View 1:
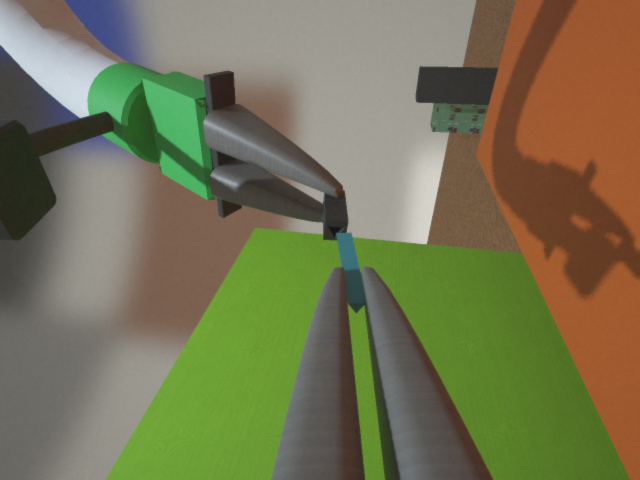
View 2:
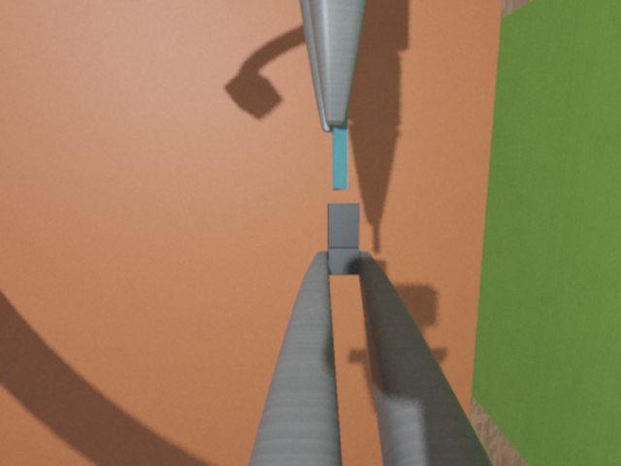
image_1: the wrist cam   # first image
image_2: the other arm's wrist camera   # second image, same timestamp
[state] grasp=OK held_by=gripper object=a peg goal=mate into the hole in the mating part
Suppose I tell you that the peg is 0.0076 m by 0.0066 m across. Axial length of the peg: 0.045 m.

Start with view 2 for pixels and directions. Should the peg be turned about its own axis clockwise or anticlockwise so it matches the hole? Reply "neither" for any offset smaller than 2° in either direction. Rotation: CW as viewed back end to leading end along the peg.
Clockwise
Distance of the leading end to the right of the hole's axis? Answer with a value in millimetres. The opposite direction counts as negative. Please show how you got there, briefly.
Leading end at x=337, y=189, hole at x=342, y=203
Gap along the axis ≈ 6.2 mm
Pushed straight in, it lands at x=337, y=203
Its miss has a component of 5.1 px to the left
Scale that way ≈ 2.28 px/mm
Offset = 5.1 / 2.28 = 2.2 mm
=> -2.2
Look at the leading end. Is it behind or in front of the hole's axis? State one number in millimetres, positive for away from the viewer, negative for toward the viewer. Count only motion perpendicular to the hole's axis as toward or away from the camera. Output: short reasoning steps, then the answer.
View 2: leading end at x=337, y=189, hole at x=342, y=203
View 1: leading end at x=343, y=235, hole at x=335, y=230
Let g be the gap along the axis, d the offset away from view 2's camera, and s the offset to the right in view 2
s ≈ -2.3 mm
In view 2 it looks 6.2 mm out along the axis: 1.0 g - 0.02 d = 6.2
In view 1 it looks 3.7 mm across the axis (right is positive): 0.97 d - 0.26 s = 3.7
Solving: g = 6.3 mm, d = 3.2 mm
=> +3.2
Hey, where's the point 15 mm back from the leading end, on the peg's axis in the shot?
x=337, y=155
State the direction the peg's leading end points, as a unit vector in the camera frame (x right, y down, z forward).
[0.00, 1.00, -0.02]
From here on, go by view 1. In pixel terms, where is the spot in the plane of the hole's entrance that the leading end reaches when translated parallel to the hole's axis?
x=342, y=228
